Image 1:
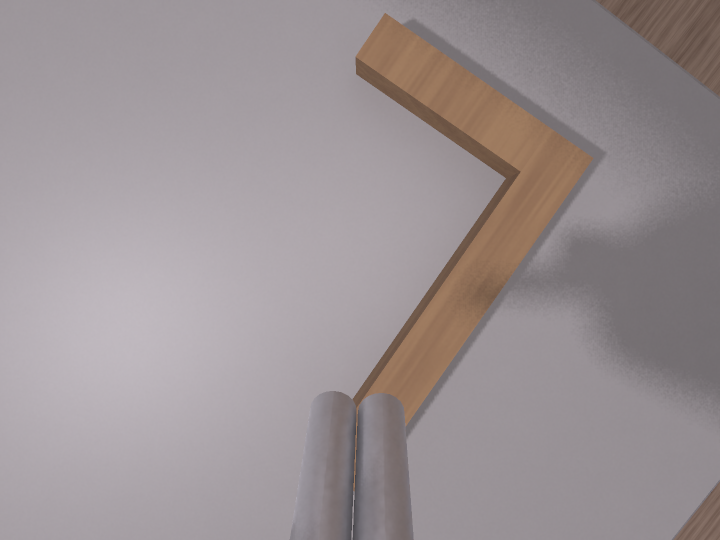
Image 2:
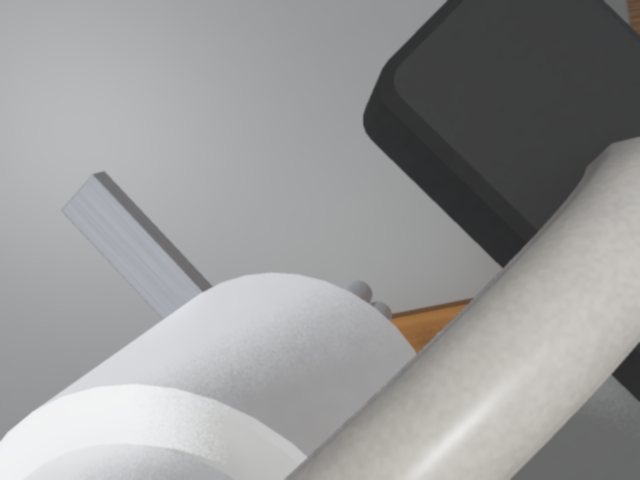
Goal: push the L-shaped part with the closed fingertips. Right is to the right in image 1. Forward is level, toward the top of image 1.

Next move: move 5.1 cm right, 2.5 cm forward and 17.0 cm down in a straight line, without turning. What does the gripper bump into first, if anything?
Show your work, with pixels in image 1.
Path of the gripper's tip: (356, 430) to (479, 262)
Height above the table: 17.9 cm to 0.9 cm
After 15.8 cm, a finger hits the L-shaped part at (481, 288).
Answer: The L-shaped part
